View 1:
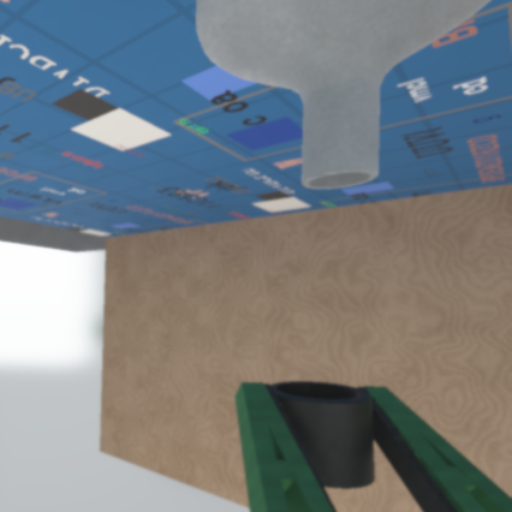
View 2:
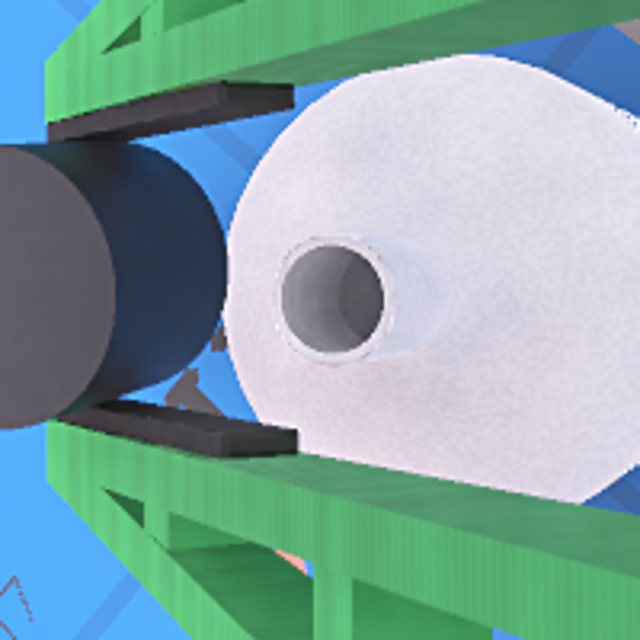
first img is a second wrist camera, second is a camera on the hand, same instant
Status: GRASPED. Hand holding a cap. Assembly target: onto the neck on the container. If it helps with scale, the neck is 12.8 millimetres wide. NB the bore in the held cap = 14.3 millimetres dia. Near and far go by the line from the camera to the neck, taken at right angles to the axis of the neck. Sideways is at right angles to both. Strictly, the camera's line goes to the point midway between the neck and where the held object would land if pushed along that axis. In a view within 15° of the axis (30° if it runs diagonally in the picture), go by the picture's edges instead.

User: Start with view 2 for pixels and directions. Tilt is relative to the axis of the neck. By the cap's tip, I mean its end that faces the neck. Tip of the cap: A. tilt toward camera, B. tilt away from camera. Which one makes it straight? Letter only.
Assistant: B

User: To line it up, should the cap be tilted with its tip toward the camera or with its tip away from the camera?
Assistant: Tilt it 2° with its tip away from the camera.

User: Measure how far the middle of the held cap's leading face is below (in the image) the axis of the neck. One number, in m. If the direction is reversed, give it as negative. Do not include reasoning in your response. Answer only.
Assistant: -0.0033

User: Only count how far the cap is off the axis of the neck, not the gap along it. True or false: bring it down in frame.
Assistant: True

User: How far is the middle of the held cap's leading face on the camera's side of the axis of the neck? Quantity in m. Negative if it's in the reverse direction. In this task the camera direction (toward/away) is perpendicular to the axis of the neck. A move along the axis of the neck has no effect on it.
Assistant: -0.0006

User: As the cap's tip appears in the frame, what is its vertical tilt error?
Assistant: Tip tilted up

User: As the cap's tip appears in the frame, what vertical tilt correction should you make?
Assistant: Tip tilted down
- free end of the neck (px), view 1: (338, 180)
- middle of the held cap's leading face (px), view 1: (315, 390)
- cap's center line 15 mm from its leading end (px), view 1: (319, 461)
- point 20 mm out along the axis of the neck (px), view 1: (336, 276)
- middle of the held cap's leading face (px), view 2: (117, 265)
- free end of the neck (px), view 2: (331, 299)
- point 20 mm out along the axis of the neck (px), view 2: (252, 303)
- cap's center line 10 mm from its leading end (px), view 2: (43, 278)
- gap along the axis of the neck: 0.0436 m
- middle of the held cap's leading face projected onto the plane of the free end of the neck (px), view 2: (324, 265)
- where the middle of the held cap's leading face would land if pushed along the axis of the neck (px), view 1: (320, 181)

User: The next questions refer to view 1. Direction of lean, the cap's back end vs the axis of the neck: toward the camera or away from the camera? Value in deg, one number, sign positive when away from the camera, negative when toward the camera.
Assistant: 4

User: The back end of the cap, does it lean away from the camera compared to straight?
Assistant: Yes
